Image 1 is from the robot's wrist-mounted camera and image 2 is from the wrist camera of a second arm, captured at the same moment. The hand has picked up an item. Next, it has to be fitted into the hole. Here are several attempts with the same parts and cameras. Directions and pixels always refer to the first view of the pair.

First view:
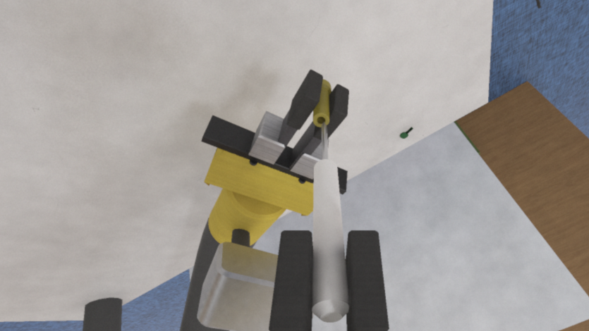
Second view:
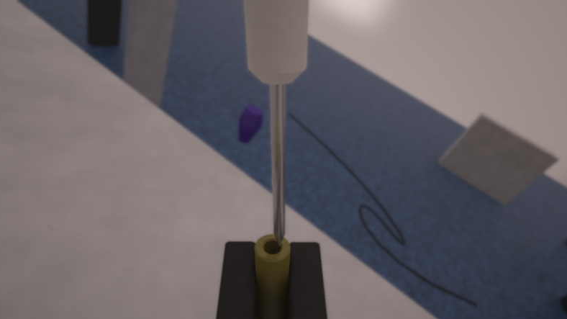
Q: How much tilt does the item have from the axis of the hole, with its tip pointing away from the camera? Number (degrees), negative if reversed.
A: 6
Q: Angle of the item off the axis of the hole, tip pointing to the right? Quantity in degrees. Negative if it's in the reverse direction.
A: -1
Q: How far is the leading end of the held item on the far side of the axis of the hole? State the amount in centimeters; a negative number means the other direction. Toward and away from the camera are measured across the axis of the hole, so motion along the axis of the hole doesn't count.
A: 0.07
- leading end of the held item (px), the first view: (323, 122)
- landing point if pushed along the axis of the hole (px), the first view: (323, 122)
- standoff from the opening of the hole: 0.02 cm

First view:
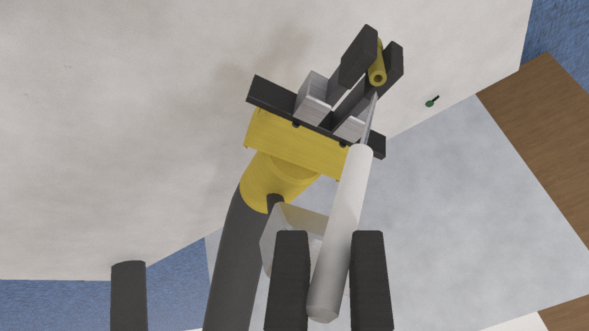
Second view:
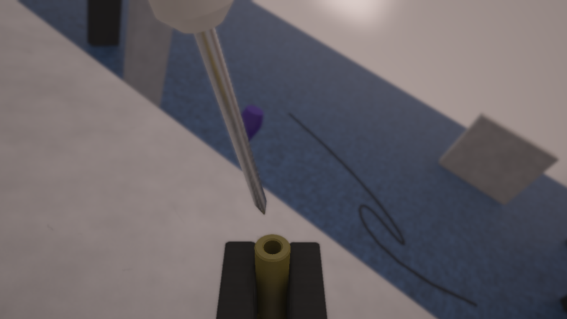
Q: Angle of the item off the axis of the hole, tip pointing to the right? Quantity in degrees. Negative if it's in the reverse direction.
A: 14
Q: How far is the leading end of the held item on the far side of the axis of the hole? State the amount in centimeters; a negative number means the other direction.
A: -0.06
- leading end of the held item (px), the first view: (376, 91)
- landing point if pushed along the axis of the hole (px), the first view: (374, 78)
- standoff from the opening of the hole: 1.07 cm

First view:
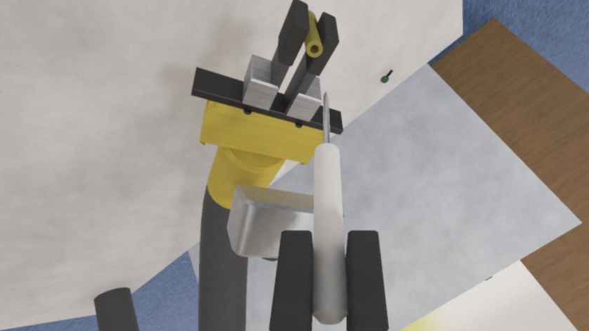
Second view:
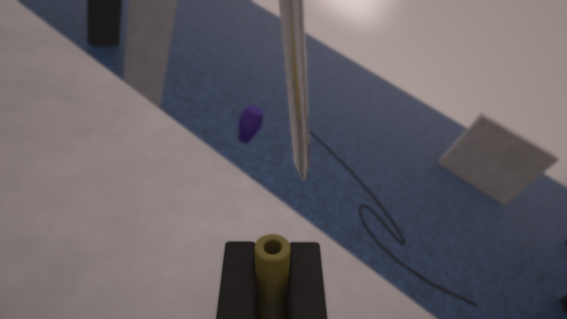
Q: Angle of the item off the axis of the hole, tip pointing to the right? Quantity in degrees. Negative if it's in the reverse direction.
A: 8
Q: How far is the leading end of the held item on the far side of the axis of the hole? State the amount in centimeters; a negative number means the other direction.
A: 0.81
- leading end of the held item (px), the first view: (325, 91)
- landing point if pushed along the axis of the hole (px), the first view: (318, 64)
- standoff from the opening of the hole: 2.36 cm
